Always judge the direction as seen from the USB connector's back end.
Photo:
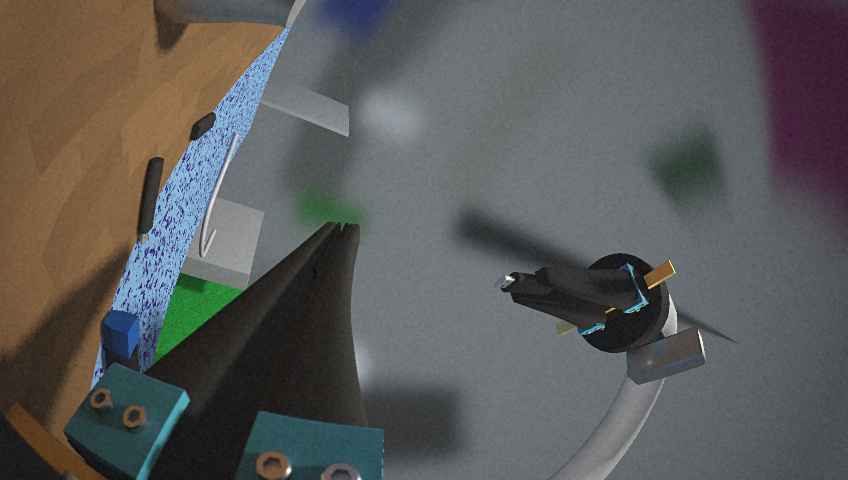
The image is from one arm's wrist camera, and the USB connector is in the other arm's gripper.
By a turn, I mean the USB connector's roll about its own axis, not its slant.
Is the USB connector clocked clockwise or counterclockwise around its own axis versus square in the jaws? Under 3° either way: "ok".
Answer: Clockwise
